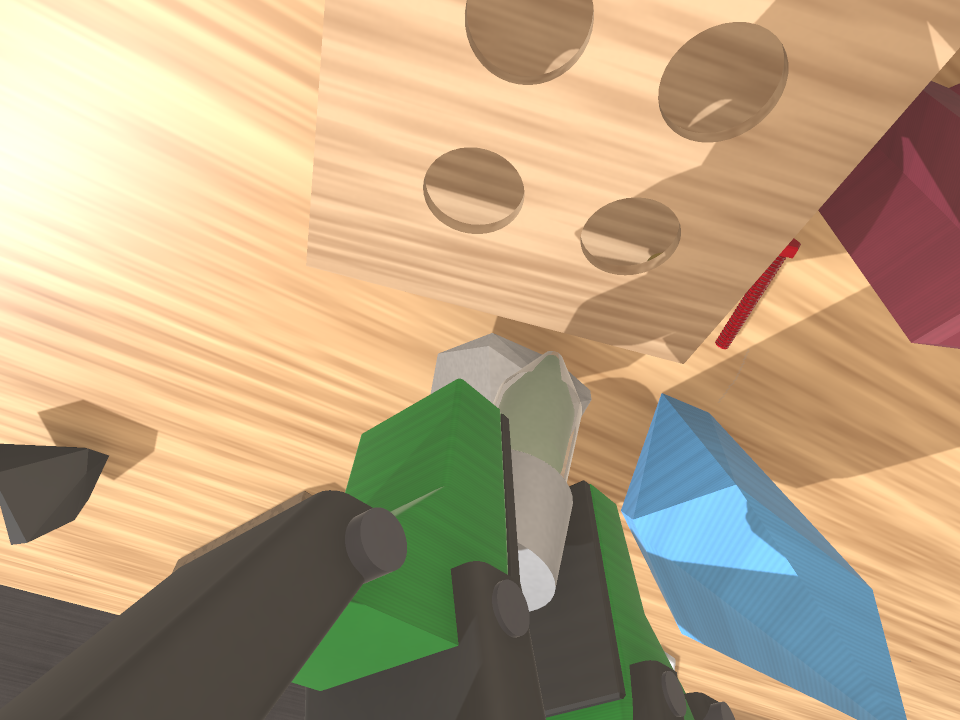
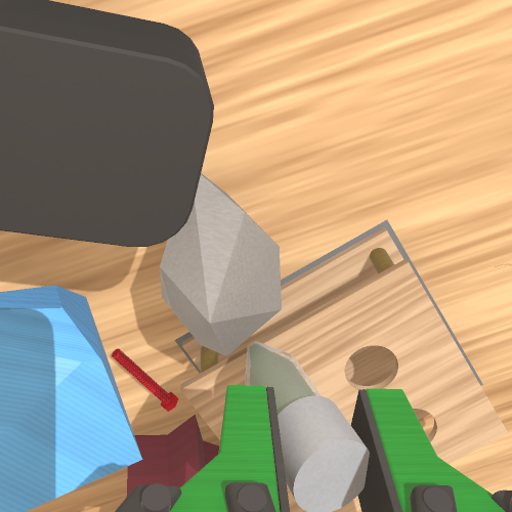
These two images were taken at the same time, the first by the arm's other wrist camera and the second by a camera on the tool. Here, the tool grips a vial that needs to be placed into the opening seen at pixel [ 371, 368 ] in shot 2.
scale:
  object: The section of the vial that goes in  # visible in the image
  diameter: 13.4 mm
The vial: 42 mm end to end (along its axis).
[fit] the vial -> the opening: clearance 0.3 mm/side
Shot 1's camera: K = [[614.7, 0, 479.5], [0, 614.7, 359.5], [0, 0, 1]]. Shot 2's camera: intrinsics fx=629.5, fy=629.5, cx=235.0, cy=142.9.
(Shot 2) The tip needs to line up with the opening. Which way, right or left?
Right
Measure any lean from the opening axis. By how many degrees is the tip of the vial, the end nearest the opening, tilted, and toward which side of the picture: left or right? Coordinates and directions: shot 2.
15° to the left
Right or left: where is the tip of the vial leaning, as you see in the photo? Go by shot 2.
left
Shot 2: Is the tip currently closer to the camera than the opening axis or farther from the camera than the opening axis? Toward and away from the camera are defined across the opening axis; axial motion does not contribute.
Closer
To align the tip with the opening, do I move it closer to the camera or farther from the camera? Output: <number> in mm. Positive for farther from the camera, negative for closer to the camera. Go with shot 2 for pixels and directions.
18.2
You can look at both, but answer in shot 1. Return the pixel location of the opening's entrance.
(473, 193)
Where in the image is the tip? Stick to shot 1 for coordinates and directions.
(552, 358)
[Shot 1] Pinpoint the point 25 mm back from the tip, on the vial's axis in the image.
(519, 467)
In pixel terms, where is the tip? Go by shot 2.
(253, 347)
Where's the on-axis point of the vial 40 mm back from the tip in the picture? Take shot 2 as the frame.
(328, 469)
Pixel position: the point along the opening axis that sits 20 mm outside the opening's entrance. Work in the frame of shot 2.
(394, 424)
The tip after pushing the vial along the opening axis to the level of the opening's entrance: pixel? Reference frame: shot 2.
(252, 338)
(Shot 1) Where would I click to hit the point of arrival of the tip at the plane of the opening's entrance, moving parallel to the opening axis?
(553, 342)
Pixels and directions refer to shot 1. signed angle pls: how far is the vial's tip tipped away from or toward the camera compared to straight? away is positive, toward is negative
+11°
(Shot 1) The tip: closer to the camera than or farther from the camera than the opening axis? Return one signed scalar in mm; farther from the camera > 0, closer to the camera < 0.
29.3
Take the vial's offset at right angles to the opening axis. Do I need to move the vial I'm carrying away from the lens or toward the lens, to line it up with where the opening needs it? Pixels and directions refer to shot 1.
I need to move it toward the lens.
